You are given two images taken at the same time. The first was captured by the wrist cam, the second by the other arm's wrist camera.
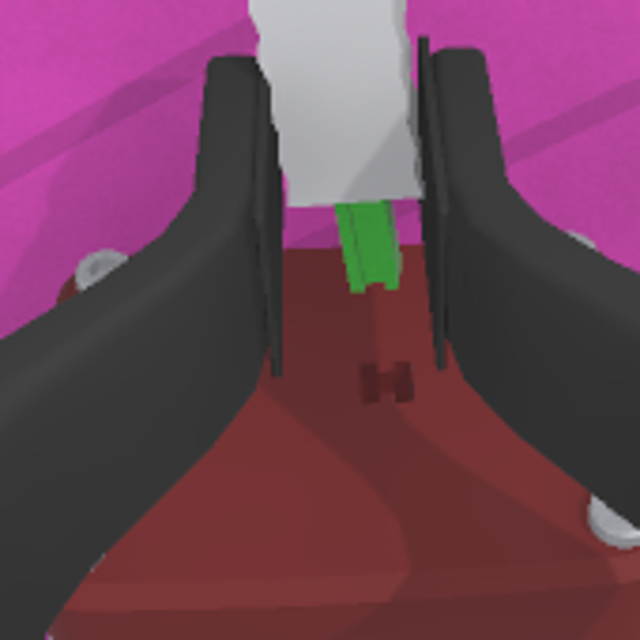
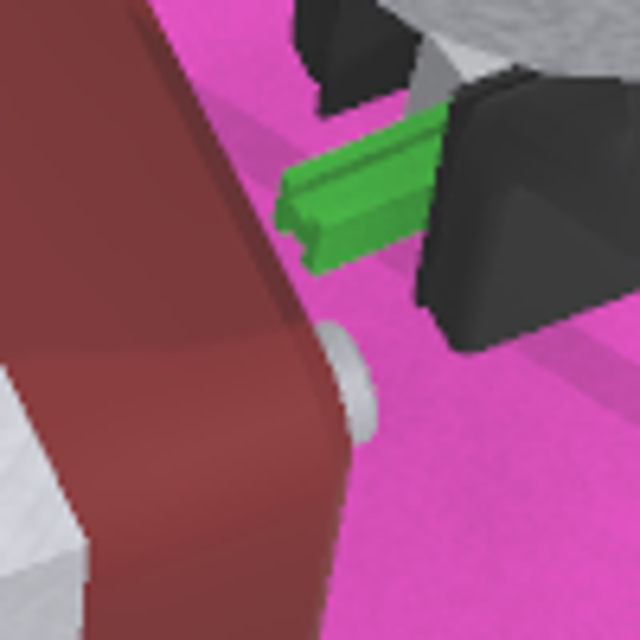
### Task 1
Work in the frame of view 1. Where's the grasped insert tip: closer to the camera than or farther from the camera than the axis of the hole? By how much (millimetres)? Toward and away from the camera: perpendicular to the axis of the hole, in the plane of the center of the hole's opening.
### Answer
4.6 mm farther

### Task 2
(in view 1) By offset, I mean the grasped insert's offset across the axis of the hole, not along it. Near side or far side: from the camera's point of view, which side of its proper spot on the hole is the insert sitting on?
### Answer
Far side
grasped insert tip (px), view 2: (296, 225)

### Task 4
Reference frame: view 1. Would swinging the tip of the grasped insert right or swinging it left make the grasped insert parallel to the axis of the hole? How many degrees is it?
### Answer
7° left
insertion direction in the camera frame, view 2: [-0.93, 0.36, -0.10]
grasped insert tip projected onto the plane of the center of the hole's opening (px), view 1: (378, 345)
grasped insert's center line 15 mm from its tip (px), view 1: (351, 134)
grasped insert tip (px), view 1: (376, 276)
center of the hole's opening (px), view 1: (386, 382)
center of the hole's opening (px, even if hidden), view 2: (145, 248)
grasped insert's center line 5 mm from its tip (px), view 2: (374, 192)
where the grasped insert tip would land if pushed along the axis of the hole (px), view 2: (138, 284)
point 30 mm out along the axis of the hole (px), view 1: (380, 128)

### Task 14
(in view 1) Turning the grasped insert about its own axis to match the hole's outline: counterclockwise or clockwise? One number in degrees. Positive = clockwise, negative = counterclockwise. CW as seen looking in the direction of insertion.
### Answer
-5
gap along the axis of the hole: 9.3 mm

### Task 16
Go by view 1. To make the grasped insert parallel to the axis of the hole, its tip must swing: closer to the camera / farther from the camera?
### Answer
farther

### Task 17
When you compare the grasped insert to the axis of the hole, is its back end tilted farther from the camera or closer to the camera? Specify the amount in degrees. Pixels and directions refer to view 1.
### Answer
8° farther

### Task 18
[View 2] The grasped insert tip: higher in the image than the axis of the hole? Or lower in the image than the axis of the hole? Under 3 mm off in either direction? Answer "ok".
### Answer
ok

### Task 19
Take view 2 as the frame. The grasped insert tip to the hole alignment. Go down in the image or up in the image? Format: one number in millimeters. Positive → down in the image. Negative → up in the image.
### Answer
-1.7
